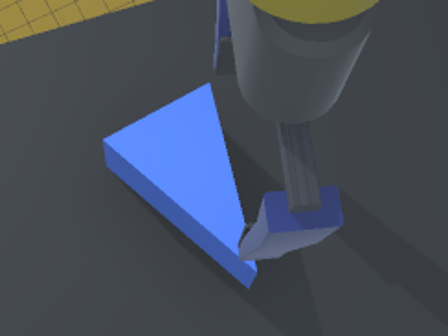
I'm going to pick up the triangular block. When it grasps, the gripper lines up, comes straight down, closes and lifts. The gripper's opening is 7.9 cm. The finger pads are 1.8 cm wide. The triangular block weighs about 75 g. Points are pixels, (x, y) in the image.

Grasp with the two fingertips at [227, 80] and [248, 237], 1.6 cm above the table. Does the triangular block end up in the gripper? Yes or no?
No
